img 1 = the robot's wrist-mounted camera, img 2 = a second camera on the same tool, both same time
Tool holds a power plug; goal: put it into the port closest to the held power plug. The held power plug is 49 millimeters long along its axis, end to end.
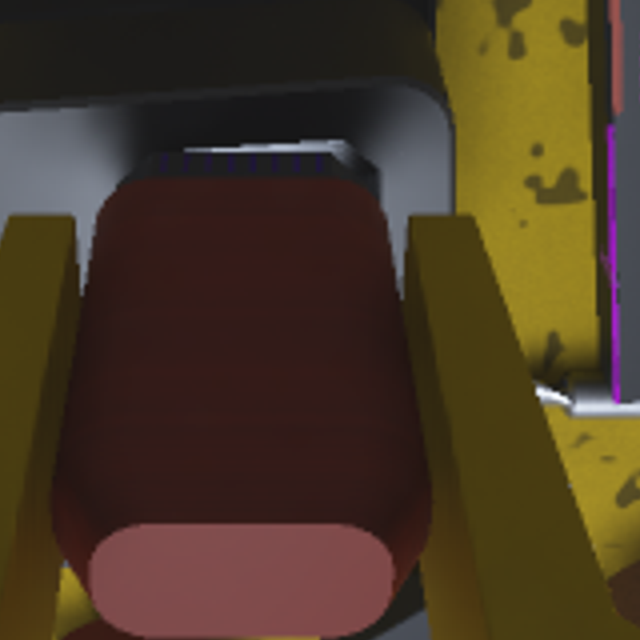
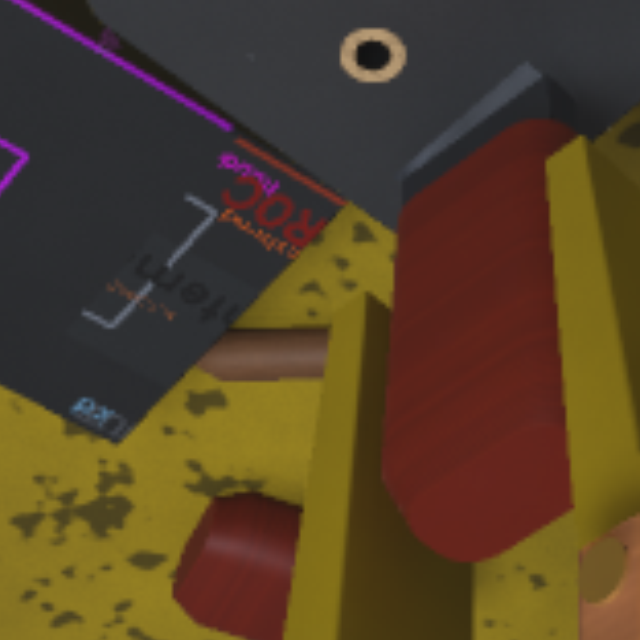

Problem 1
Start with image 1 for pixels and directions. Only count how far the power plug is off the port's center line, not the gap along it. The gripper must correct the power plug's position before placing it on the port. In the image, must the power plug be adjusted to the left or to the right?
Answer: To the right

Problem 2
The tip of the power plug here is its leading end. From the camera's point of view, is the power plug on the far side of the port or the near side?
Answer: The near side

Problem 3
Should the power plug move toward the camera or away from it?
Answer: away

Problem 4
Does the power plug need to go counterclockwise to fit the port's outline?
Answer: Yes
